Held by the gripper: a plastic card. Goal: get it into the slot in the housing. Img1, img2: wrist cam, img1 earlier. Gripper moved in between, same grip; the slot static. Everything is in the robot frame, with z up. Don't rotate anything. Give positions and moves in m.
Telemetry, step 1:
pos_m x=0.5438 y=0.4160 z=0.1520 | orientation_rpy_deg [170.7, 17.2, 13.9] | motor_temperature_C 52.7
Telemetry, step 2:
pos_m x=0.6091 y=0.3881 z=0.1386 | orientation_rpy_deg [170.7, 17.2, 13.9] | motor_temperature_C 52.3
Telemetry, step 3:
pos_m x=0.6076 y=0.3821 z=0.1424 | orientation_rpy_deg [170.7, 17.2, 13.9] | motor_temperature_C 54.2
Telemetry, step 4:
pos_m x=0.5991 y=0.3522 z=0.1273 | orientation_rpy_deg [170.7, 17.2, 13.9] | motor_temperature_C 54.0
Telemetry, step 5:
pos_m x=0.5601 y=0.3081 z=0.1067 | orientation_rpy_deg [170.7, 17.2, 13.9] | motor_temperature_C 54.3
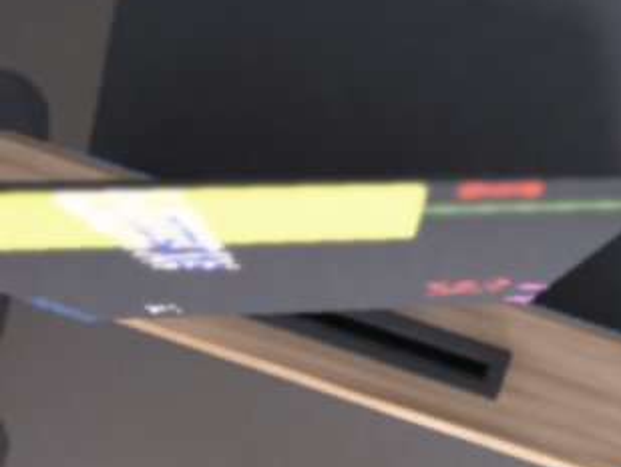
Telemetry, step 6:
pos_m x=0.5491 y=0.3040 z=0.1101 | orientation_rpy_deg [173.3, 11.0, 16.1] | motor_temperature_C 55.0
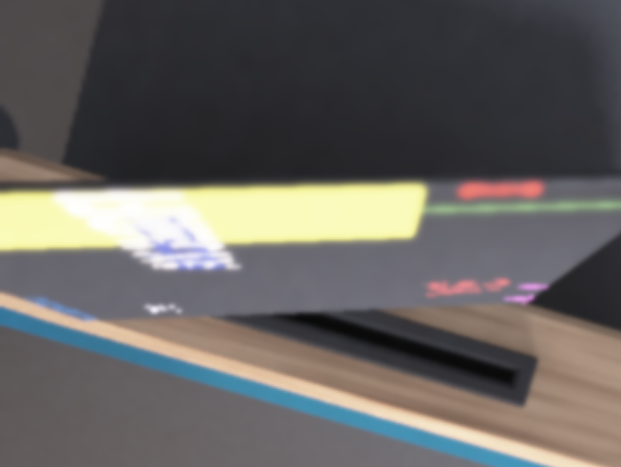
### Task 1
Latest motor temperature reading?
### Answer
55.0 C
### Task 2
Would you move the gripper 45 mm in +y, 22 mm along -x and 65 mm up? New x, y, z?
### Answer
x=0.5271 y=0.3490 z=0.1751
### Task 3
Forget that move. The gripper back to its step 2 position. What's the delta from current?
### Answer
x=0.0600 y=0.0841 z=0.0285
